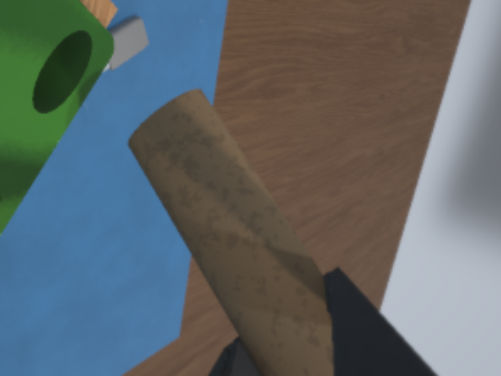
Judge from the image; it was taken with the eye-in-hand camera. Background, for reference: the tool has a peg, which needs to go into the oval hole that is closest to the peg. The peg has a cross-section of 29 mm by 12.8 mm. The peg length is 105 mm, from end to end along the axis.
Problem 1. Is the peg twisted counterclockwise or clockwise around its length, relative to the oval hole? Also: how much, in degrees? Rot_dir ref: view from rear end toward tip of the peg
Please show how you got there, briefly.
Across its tip, its midline runs from (130, 146) to (200, 90)
Matched to the oval hole, that would run from (126, 143) to (203, 93)
So it's rolled about 10° counterclockwise
Answer: counterclockwise, 10 degrees

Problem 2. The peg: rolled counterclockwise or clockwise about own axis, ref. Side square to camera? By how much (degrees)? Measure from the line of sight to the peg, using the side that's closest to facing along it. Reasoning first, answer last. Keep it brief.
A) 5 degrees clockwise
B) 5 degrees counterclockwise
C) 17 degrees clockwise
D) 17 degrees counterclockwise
Across its tip, its midline runs from (130, 146) to (200, 90)
Square to the camera, that would run from (124, 141) to (204, 95)
So it's rolled about 17° counterclockwise
Answer: D

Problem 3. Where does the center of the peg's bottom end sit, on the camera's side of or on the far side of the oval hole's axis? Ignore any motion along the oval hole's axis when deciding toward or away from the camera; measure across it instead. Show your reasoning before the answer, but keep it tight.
Tip at (165, 118), oval hole at (63, 71)
Gap along the axis ≈ 43.6 mm
Pushed straight in, it lands at (66, 81)
Its miss has a component of 6.3 px away from the camera
Scale that way ≈ 2.46 px/mm
Offset = 6.3 / 2.46 = 2.6 mm
Answer: far side

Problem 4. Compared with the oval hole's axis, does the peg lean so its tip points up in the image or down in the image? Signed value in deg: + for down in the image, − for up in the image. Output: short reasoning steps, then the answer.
Tip at (165, 118)
50 mm back along its center line: (247, 251)
If it were straight, that would be at (304, 170)
The difference has a component of 96.9 px down in the image
At about 3.58 px/mm, that's 96.9 / 3.58 = 27.1 mm
Its rear end leans asin(27.1 / 50) = 33° that way, so its tip points up in the image
Answer: -33

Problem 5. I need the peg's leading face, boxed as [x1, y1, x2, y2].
[128, 88, 202, 147]

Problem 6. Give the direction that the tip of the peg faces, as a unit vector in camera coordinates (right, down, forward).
[-0.54, -0.79, 0.29]
